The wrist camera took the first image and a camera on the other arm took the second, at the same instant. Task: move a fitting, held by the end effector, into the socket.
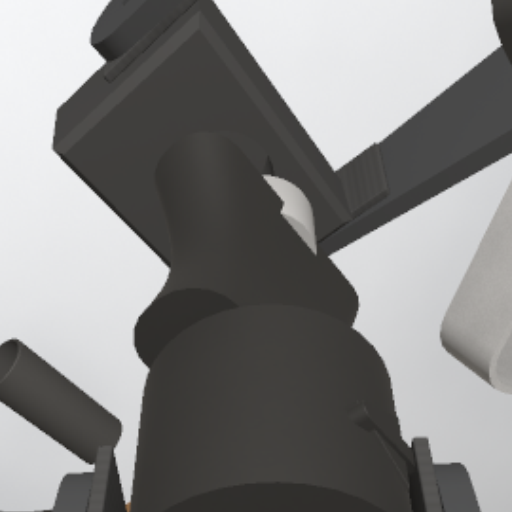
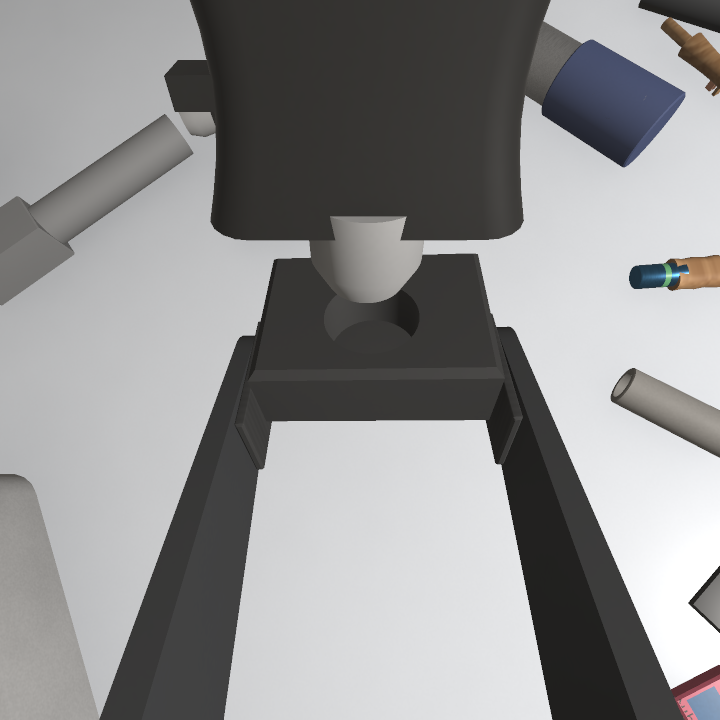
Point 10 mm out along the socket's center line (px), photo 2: (369, 276)
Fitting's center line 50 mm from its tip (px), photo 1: (267, 426)
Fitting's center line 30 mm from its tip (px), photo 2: (369, 38)
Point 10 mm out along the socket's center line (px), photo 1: (226, 214)
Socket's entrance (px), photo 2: (371, 315)

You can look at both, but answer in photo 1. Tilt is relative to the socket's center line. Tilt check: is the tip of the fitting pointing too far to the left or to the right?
right

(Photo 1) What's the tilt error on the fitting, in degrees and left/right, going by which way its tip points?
5° right
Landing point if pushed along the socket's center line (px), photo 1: (253, 161)
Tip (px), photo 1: (262, 209)

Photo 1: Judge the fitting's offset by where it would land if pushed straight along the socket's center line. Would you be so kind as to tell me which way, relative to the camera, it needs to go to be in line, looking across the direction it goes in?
Away from the camera

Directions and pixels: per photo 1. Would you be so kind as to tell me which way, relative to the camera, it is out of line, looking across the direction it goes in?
Toward the camera
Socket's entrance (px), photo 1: (222, 183)

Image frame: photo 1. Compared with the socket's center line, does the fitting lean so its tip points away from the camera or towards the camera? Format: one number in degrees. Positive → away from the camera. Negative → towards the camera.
1

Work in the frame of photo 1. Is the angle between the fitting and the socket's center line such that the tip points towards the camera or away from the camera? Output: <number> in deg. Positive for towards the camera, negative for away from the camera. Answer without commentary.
-1
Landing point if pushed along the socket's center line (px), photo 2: (369, 342)
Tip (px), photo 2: (365, 278)
